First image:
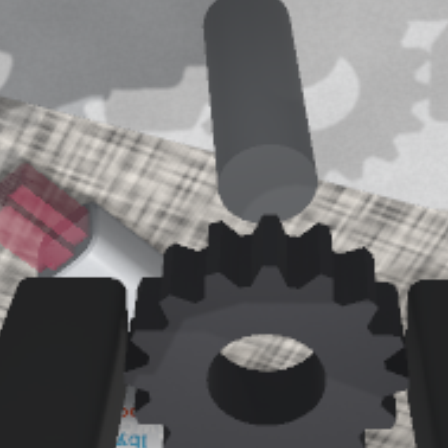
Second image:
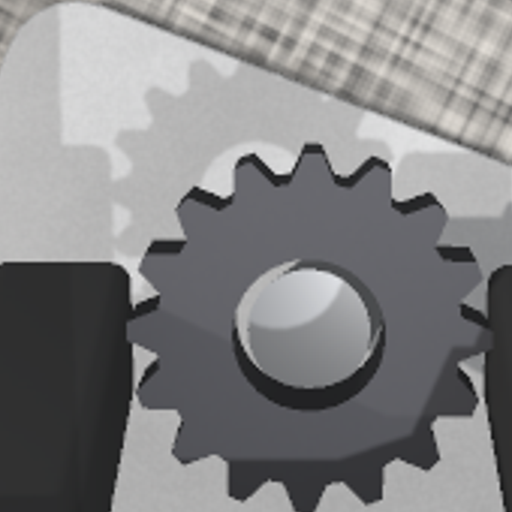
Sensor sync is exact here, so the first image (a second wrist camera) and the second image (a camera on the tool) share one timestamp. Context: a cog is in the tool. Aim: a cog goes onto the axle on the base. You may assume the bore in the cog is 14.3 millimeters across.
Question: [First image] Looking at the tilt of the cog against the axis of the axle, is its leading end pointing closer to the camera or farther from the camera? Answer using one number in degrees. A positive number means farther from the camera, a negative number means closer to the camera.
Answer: 5

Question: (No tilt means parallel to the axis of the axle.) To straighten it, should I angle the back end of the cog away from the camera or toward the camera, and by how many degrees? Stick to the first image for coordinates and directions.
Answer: Away from the camera, 5 degrees

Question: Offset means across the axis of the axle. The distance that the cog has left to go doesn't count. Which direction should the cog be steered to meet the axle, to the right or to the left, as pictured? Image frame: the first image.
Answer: It should be steered to the right.

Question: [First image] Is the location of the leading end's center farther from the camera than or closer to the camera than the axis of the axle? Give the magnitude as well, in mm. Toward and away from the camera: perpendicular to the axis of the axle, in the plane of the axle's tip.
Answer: 3.7 mm farther

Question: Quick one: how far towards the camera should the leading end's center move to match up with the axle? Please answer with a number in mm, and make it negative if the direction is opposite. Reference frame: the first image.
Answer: 3.7

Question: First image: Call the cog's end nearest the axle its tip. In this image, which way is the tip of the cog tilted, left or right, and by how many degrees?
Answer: Right, 4 degrees

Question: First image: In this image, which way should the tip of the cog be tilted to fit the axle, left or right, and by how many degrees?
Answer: Left, 4 degrees
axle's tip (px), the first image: [267, 185]
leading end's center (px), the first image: [266, 326]
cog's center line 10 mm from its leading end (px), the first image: [266, 378]
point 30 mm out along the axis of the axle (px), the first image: [287, 336]
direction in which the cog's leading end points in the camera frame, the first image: [0.01, -0.57, 0.82]
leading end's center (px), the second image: [309, 316]
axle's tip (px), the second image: [308, 331]
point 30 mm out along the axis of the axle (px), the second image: [282, 362]
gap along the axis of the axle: 23.9 mm
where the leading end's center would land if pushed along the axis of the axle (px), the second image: [327, 296]
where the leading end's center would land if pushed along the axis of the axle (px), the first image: [252, 208]

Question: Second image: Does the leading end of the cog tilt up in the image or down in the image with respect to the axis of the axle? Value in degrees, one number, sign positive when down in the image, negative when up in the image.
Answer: -4

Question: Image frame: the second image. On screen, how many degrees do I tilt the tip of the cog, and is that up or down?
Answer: 4°, down
